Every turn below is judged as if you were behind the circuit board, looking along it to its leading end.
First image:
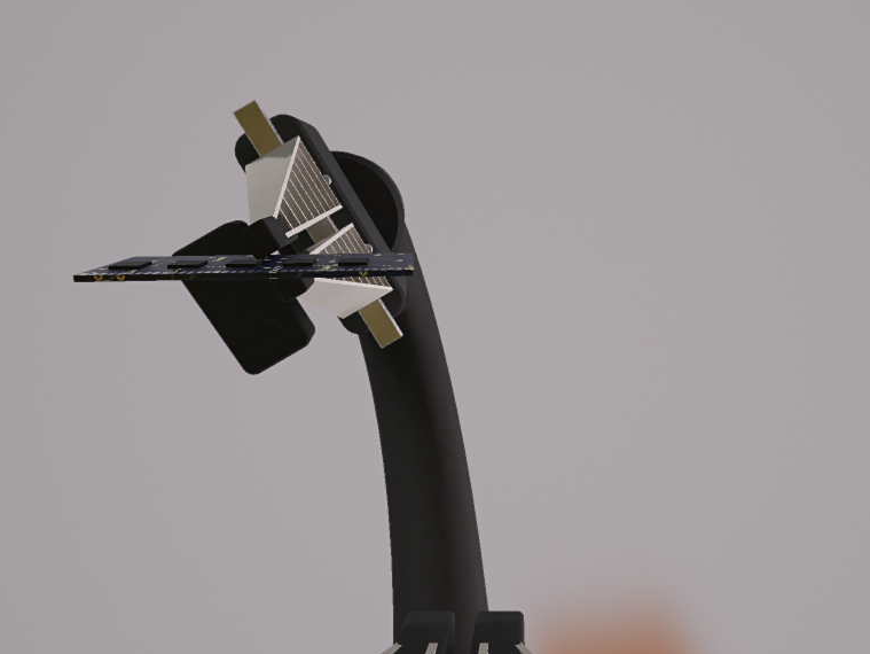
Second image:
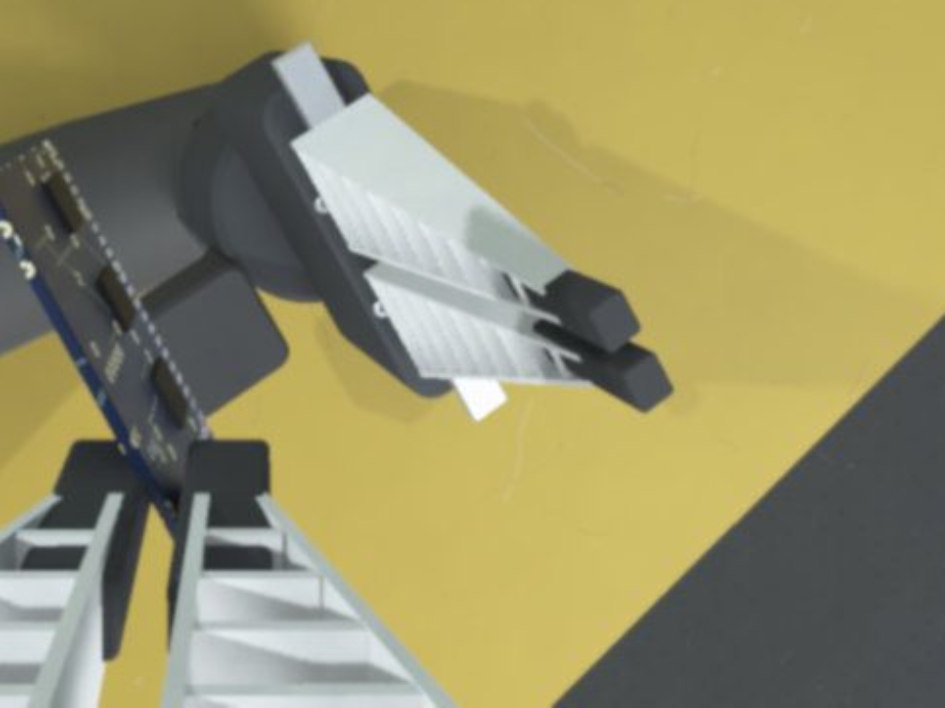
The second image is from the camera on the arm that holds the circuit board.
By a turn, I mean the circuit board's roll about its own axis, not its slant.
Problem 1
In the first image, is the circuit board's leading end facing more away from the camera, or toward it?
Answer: toward
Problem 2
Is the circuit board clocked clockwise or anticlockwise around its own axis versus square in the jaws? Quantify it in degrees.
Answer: anticlockwise, 29°
